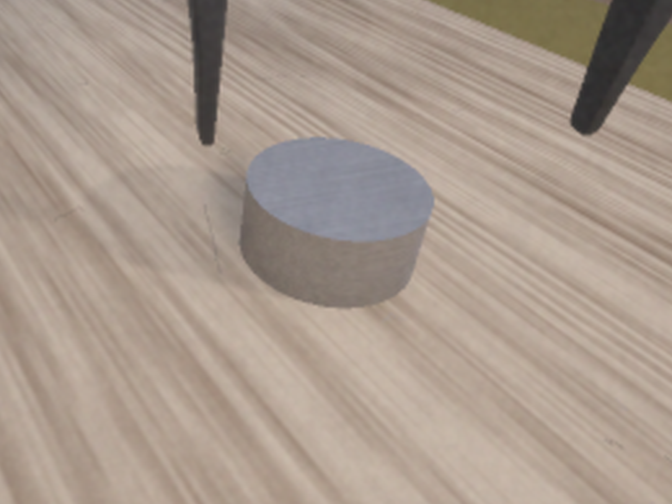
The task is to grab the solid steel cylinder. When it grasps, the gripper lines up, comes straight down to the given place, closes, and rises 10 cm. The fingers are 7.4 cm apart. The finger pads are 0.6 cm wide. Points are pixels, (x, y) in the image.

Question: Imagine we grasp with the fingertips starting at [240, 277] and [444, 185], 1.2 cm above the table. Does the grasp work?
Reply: Yes
